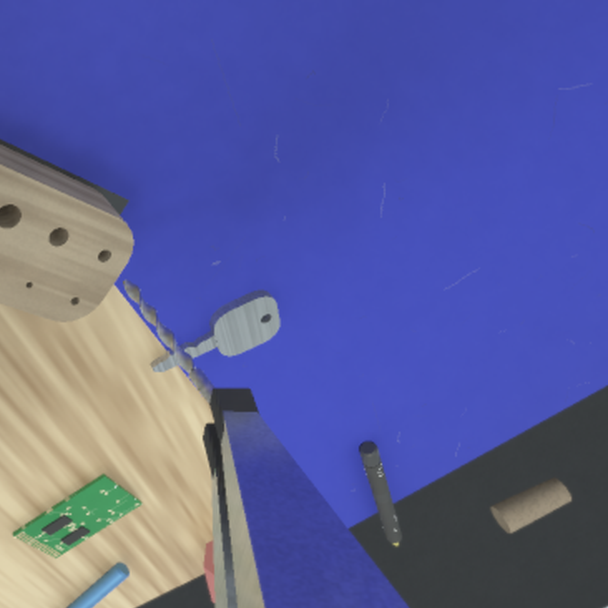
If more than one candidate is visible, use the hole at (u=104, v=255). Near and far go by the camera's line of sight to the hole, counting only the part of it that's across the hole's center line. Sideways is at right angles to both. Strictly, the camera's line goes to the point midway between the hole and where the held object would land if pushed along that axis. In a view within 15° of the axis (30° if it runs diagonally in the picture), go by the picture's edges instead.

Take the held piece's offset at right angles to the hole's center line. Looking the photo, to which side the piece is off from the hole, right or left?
Right
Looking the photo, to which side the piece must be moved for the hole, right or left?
Left
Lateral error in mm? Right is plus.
1 mm
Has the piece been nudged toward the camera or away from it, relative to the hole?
Away from it
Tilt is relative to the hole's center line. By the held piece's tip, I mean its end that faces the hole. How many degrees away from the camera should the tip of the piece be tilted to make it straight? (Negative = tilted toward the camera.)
9.7°
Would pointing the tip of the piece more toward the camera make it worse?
Yes
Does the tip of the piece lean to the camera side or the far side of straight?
It leans to the camera side, by 9.7°.
